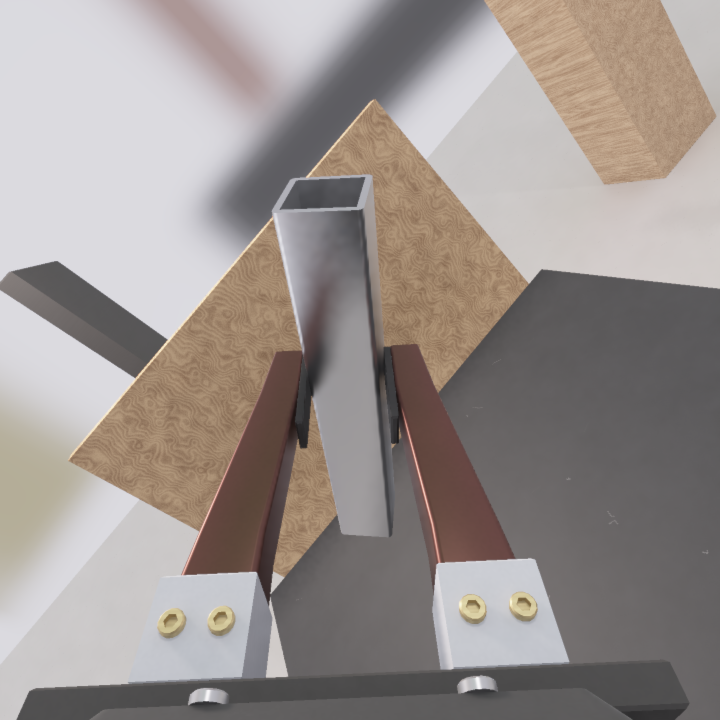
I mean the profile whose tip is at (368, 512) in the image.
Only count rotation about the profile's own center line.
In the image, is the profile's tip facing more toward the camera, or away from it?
Away
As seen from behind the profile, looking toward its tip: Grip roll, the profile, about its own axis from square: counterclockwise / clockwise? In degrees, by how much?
Clockwise, 8 degrees
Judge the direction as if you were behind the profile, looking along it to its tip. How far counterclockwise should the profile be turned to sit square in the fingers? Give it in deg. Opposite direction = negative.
+8
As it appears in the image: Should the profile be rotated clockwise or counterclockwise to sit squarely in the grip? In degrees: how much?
Counterclockwise, 8 degrees
